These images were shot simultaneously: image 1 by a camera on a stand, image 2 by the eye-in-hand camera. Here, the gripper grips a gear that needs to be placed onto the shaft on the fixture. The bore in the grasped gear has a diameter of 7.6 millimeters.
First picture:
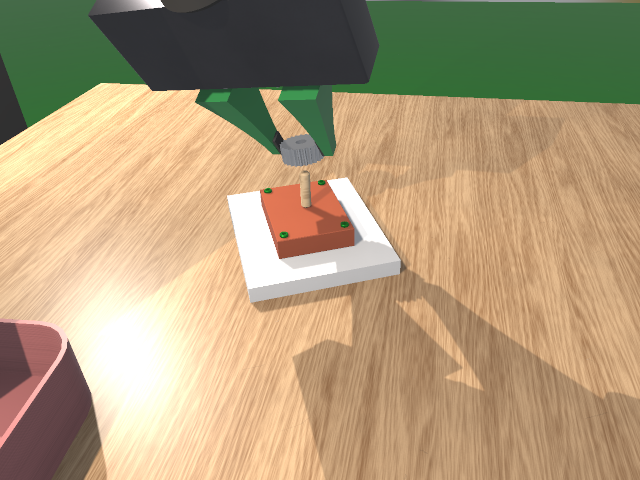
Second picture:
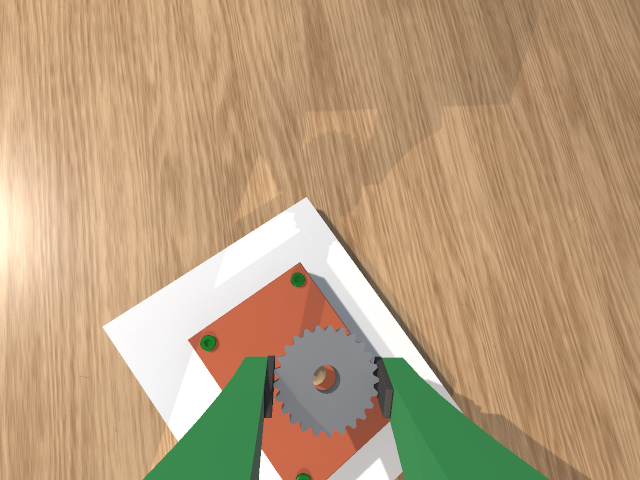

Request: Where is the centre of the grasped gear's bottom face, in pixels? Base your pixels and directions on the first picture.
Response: (303, 157)
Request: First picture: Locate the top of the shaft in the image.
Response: (304, 171)
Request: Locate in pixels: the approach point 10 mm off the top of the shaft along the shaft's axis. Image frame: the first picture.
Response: (303, 158)
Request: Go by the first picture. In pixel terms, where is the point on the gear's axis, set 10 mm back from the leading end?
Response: (301, 144)
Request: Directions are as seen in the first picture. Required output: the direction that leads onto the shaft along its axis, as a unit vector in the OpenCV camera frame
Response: [0.03, 0.82, 0.57]
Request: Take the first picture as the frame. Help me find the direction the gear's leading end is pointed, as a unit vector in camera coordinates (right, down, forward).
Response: [0.15, 0.85, 0.51]
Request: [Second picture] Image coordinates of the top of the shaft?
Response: (315, 373)
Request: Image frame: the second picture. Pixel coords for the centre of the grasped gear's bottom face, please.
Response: (323, 376)
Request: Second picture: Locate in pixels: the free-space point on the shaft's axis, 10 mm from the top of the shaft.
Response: (322, 376)
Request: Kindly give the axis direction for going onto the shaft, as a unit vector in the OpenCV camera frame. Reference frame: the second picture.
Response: [-0.21, 0.23, 0.95]
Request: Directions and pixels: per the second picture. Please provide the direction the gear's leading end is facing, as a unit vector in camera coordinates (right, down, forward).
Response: [-0.08, 0.26, 0.96]
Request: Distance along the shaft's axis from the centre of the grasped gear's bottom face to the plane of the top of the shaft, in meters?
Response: 0.0108 m
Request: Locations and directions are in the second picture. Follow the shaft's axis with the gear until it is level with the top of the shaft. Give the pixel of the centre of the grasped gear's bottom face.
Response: (315, 373)
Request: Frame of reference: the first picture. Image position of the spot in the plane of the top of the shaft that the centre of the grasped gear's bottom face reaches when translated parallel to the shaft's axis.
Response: (304, 171)
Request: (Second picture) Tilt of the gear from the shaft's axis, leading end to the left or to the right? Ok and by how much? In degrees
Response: Right, 8°
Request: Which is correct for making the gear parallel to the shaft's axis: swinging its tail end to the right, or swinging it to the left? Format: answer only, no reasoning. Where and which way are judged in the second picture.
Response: Right
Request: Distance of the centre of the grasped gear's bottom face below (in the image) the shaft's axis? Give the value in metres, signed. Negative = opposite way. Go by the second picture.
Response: 0.0000
